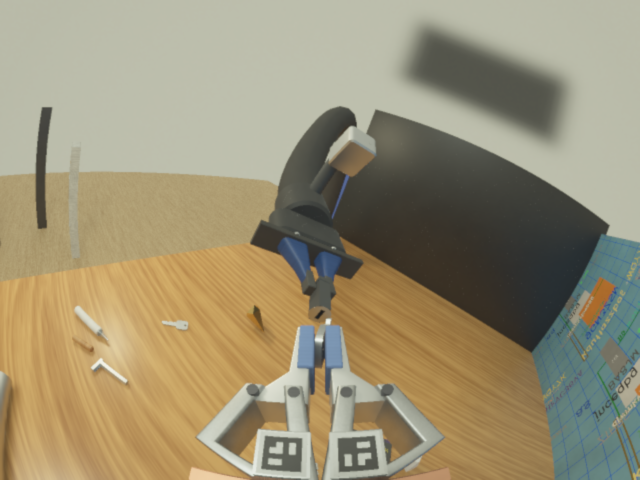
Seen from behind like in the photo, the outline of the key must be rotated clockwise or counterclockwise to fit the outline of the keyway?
clockwise
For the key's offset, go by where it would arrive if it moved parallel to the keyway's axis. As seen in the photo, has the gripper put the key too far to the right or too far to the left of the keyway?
It has put it too far to the right.
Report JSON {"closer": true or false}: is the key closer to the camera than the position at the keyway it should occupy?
{"closer": false}
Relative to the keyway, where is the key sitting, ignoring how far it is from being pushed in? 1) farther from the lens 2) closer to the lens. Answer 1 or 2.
1
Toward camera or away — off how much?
2.8 mm away from the camera.
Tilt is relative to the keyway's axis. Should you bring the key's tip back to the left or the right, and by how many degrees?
The left, 9.0°
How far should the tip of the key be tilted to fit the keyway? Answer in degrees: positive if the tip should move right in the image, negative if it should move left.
-9.0°
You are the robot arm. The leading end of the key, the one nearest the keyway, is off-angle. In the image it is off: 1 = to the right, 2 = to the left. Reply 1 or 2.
1
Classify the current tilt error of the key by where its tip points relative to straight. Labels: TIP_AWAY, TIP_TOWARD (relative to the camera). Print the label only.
TIP_AWAY
